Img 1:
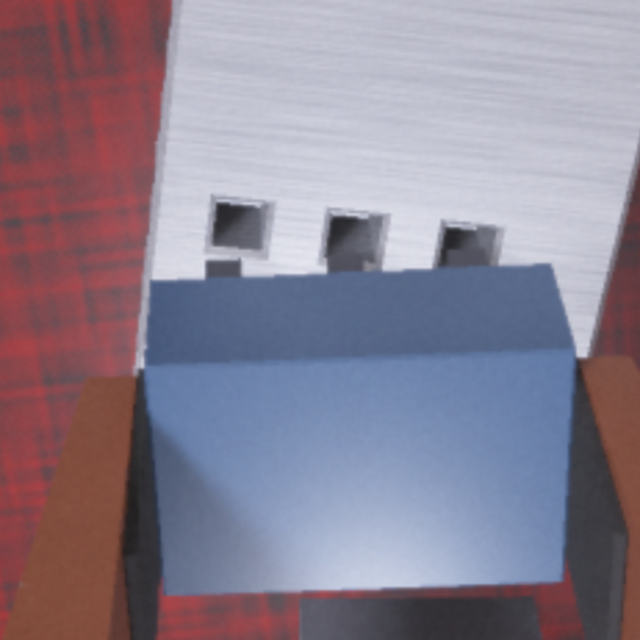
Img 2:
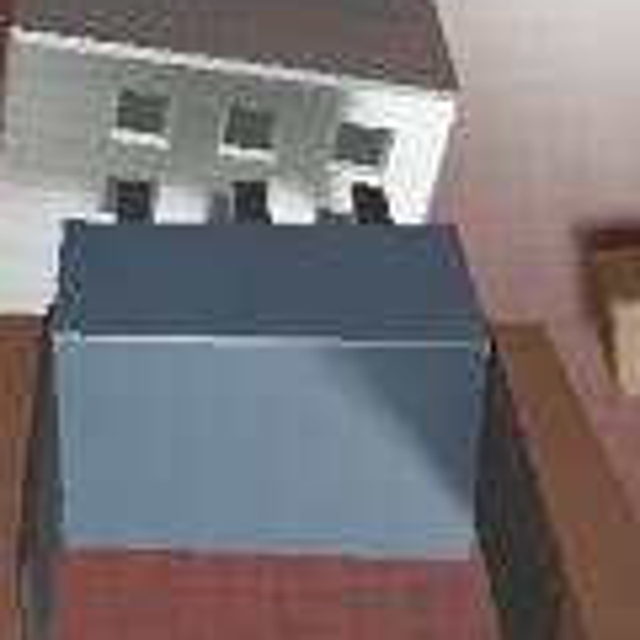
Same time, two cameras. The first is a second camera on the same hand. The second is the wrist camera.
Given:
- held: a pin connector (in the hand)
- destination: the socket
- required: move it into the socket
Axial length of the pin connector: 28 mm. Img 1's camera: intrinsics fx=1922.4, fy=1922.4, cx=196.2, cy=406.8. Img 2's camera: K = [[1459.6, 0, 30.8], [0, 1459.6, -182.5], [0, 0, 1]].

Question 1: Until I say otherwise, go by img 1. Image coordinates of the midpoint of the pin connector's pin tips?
(345, 322)
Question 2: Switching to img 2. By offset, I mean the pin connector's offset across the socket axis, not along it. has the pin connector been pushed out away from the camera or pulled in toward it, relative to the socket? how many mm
pushed out away from the camera, 1.2 mm
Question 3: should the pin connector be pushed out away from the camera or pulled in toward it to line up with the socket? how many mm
pulled in toward the camera, 1.2 mm
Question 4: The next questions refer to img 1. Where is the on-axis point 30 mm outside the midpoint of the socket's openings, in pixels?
(361, 437)
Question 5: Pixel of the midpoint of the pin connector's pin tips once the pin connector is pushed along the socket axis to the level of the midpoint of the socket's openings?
(341, 281)
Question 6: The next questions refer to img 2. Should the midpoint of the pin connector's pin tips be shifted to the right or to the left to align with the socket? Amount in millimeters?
0.4 mm left
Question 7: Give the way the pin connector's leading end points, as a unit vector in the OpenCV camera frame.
[0.09, -0.39, 0.92]
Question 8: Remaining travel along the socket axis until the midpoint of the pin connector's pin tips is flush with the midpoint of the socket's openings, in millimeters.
9.3 mm
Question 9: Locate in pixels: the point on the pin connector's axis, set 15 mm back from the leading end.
(257, 344)
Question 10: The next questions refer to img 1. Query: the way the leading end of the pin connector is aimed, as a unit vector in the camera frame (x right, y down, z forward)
[0.02, -0.53, 0.85]
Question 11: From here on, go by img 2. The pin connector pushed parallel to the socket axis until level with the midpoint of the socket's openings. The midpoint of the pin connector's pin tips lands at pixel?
(245, 185)
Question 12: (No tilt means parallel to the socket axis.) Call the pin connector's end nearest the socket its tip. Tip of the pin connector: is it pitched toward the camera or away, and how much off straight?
Away, 2°
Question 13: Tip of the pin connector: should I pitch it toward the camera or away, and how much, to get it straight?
Toward, 2°
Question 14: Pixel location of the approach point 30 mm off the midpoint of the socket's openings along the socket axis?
(255, 384)
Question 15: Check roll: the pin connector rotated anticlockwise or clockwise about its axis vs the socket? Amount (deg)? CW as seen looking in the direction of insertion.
10° anticlockwise
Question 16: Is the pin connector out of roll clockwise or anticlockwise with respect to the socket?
Anticlockwise
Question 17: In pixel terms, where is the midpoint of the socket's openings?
(242, 176)
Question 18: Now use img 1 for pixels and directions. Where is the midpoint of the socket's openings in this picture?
(345, 291)
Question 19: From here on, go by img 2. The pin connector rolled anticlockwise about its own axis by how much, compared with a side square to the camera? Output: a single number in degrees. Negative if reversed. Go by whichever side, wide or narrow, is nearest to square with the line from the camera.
-4
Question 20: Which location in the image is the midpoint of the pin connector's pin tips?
(249, 242)
